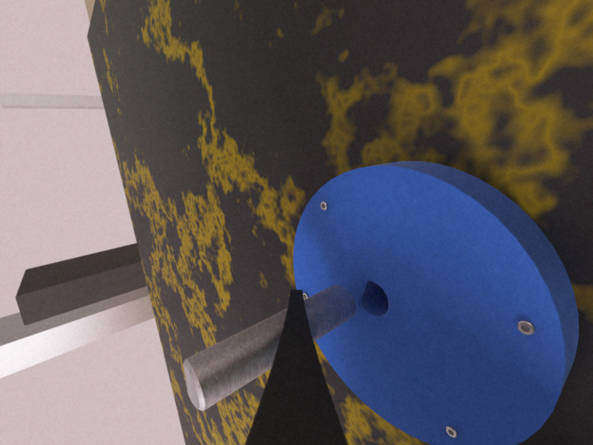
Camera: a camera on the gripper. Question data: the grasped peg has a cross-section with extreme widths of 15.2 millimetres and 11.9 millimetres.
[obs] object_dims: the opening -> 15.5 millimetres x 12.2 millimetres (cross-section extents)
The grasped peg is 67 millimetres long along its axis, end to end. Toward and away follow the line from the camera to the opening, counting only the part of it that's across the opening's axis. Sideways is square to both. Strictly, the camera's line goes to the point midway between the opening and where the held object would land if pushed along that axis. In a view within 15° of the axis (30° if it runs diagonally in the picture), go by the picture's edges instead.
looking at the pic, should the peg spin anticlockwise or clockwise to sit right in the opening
clockwise
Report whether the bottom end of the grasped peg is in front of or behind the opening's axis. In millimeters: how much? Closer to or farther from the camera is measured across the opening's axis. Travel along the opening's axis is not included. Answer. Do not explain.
behind, 7.2 mm
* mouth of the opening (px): x=371, y=299
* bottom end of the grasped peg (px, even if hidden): x=343, y=300
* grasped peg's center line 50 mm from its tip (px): x=240, y=358
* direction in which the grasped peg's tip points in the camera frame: [0.76, -0.22, 0.61]
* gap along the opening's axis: 7.2 mm
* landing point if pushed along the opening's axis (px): x=354, y=294
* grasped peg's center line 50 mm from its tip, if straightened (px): x=240, y=358
